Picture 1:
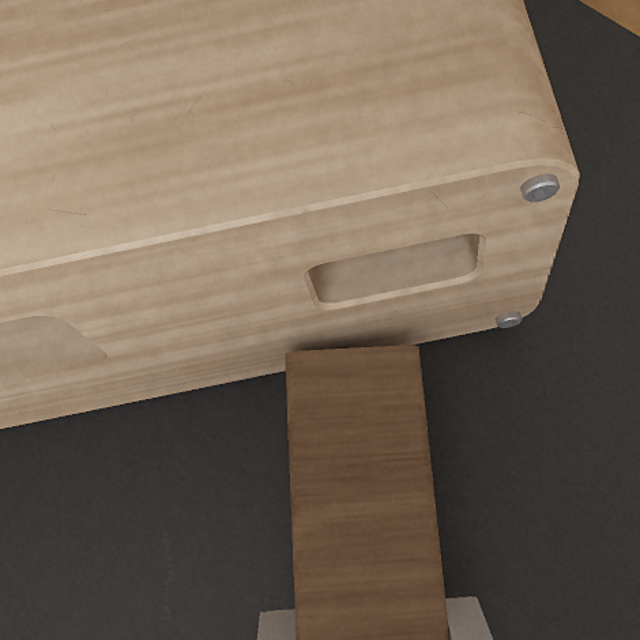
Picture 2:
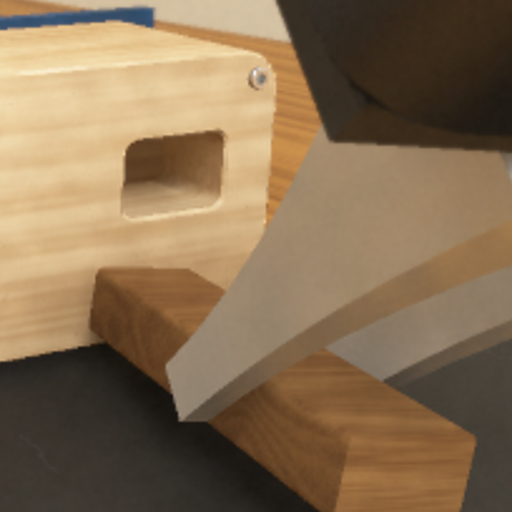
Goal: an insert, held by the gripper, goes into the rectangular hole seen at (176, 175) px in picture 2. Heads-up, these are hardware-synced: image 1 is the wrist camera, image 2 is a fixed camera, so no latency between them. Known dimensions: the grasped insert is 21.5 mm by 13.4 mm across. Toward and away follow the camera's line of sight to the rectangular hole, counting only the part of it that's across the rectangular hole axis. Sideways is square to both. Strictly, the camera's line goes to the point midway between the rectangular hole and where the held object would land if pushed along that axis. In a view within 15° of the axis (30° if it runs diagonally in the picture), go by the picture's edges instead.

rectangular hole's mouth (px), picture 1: (396, 274)
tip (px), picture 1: (351, 361)
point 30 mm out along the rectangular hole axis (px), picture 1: (443, 487)
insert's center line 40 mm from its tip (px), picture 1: (369, 619)
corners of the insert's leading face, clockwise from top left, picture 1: (284, 351), (420, 344), (411, 370), (287, 377)
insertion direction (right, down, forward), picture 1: [-0.18, -0.92, 0.36]
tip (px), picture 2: (141, 300)
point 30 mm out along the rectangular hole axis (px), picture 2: (276, 216)
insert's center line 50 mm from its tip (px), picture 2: (288, 400)
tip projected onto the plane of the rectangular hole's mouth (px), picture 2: (130, 293)
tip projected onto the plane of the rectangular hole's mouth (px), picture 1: (347, 340)
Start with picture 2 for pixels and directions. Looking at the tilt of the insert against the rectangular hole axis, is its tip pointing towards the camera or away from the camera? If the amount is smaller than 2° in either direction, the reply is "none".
away
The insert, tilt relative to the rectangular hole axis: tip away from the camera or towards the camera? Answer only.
away
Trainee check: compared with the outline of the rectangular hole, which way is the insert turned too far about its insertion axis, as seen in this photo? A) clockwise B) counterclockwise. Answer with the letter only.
A
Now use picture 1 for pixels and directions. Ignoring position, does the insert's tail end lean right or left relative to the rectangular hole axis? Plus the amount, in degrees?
left, 6°
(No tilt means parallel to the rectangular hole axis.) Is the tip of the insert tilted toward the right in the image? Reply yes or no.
yes
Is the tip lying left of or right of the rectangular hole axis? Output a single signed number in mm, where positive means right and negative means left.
-9
